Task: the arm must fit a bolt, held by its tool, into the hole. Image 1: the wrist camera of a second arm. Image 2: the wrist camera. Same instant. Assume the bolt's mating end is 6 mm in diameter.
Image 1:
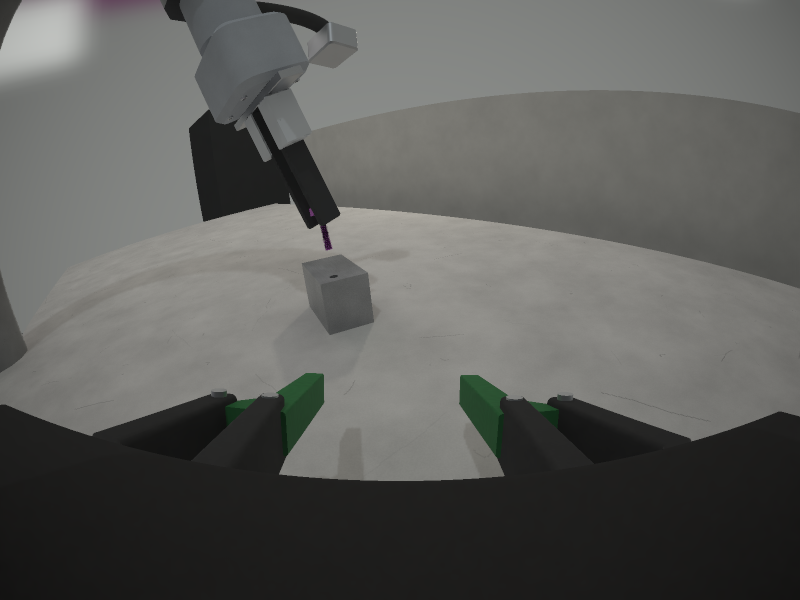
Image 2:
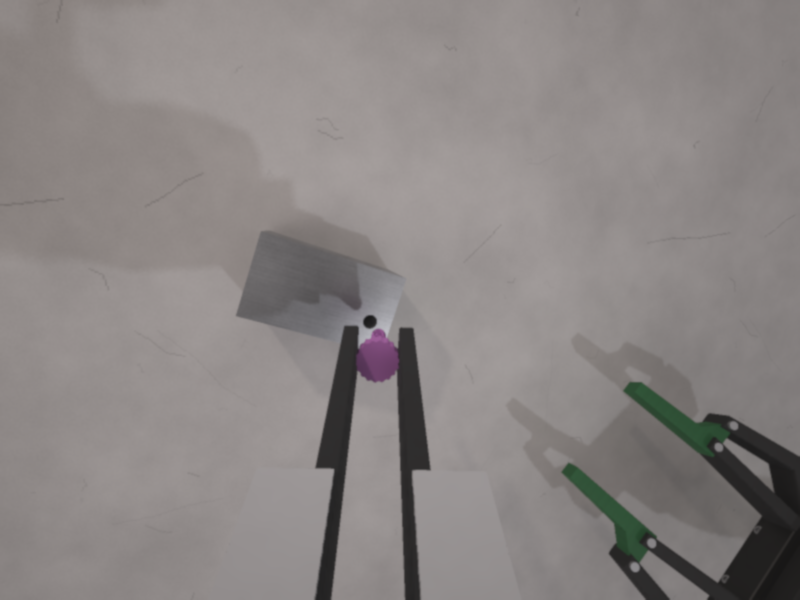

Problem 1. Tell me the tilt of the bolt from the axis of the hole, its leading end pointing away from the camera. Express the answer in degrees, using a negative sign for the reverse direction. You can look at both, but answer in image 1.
-10
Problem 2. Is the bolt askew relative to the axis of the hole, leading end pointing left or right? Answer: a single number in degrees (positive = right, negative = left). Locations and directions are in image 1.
6
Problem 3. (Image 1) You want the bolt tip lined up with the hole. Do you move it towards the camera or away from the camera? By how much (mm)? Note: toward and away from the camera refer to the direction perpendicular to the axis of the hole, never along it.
0.3 mm away
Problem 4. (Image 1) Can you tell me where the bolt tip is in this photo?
[329, 249]
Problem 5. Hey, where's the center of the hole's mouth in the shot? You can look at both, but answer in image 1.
[333, 276]
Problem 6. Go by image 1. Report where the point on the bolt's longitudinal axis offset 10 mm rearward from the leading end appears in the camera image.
[325, 236]
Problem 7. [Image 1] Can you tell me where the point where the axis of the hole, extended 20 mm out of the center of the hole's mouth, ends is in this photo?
[329, 251]
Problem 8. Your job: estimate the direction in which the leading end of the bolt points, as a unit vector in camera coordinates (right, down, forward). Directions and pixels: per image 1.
[0.21, 0.94, 0.26]
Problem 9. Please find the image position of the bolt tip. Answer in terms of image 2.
[378, 335]
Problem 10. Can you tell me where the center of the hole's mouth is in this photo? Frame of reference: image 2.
[370, 321]
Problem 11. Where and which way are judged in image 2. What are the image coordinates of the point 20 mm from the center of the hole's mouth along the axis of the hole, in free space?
[378, 333]
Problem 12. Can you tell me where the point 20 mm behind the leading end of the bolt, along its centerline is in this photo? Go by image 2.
[377, 350]
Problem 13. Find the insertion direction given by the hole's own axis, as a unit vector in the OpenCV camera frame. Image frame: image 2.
[-0.24, -0.18, 0.95]
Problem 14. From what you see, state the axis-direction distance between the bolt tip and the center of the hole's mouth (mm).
21.2
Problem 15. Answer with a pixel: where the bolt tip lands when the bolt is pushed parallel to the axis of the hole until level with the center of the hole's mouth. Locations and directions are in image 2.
[370, 323]
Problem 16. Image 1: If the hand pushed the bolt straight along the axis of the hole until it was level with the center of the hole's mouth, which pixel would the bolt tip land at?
[333, 276]
